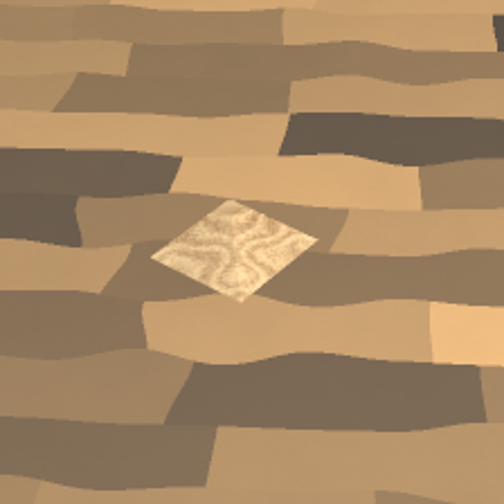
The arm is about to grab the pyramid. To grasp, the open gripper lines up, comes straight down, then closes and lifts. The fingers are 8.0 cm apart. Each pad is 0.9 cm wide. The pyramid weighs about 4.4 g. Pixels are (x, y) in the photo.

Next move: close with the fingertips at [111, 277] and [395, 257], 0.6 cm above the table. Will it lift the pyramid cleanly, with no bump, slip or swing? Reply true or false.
false
